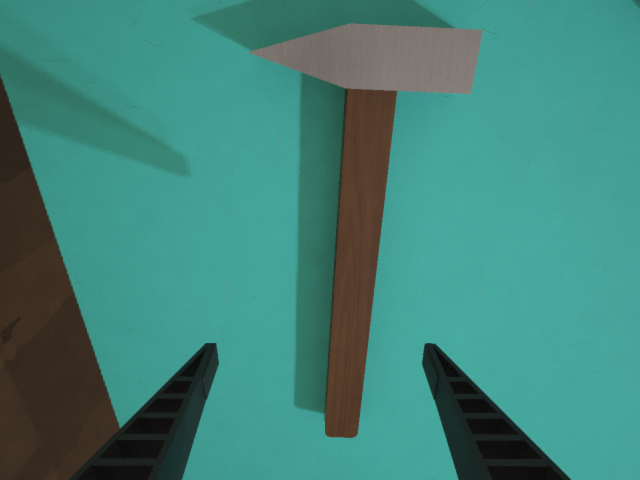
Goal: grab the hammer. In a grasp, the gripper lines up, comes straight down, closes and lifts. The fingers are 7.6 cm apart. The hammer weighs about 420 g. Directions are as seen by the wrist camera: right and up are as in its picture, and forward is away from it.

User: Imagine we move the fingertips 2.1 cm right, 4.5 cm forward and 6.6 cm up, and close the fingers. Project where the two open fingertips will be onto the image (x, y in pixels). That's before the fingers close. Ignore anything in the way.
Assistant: [286, 189] and [443, 189]

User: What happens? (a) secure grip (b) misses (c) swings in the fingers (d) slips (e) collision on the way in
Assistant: b
